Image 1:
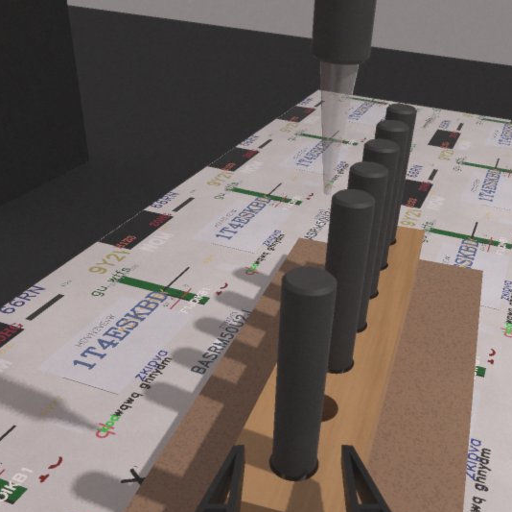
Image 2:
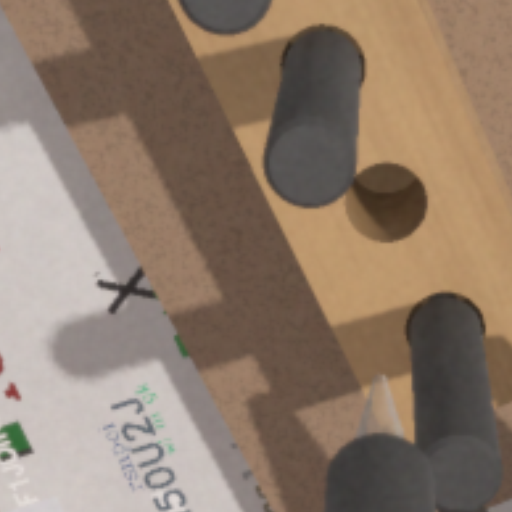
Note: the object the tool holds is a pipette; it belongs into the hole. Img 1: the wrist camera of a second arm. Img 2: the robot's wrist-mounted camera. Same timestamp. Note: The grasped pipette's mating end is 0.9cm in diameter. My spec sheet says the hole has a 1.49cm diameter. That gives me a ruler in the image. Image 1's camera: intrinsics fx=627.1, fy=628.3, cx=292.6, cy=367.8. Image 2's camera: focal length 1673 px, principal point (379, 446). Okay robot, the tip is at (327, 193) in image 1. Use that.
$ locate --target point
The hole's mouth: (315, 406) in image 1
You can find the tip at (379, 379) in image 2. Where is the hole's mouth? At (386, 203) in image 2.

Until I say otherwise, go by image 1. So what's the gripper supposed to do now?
Shift the pipette 2.9 mm right and 2.2 mm away from the camera. Then slide it straight in.
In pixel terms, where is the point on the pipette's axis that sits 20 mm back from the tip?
(334, 112)
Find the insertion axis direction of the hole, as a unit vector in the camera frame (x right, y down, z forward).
[-0.06, 0.79, 0.61]
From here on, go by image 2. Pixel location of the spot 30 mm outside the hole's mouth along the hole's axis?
(386, 256)
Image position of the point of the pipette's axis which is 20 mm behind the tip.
(379, 439)
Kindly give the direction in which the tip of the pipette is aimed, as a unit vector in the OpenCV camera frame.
[0.00, -0.42, 0.91]
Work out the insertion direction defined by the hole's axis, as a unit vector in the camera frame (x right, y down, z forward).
[0.00, -0.42, 0.91]
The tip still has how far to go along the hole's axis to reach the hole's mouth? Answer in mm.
74.0 mm
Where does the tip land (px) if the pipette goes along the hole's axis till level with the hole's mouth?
(379, 221)
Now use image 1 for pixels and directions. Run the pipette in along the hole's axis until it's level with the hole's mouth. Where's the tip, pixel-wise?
(306, 410)
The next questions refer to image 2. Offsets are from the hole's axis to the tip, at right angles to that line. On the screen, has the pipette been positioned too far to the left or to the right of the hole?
It has been positioned too far to the left.
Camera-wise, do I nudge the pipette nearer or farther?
nearer
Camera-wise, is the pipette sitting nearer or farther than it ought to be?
farther
